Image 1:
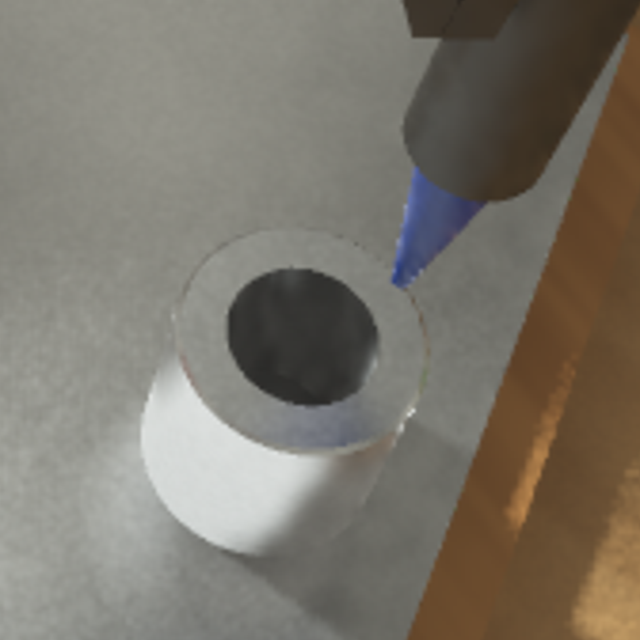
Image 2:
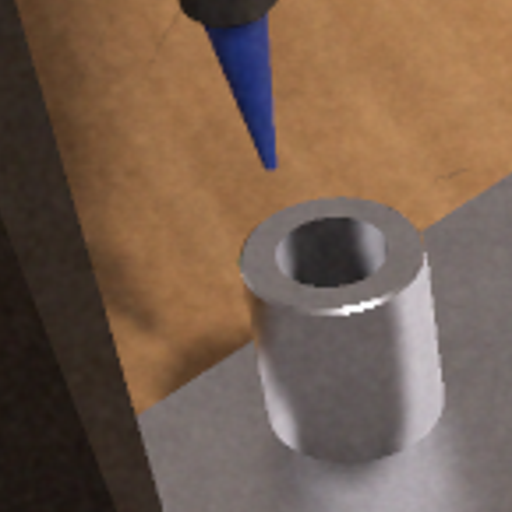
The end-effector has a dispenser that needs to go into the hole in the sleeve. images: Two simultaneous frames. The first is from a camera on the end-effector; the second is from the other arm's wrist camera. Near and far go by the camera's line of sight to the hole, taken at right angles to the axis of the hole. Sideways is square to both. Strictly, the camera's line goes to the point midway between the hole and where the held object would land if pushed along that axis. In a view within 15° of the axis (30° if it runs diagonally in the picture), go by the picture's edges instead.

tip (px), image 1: (400, 280)
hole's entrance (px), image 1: (302, 335)
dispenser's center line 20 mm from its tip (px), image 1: (479, 130)
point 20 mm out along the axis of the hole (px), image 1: (356, 204)
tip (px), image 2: (270, 166)
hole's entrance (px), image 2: (332, 251)
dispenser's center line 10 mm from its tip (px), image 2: (249, 79)
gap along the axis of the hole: 9.1 mm
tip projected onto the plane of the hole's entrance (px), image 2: (283, 242)
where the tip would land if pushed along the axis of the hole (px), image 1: (373, 337)
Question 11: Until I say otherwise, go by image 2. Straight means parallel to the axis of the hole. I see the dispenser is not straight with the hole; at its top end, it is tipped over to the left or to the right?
It is tipped to the left.
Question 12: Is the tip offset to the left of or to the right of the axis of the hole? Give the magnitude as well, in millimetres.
4.5 mm left
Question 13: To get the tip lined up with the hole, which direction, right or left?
right
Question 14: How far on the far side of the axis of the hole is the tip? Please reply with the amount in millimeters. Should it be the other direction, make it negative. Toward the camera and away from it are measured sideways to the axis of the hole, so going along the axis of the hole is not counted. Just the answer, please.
2.4
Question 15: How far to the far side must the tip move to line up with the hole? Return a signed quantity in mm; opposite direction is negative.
-2.4
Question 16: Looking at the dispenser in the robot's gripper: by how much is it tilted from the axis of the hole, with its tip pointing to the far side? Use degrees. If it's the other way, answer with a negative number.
0
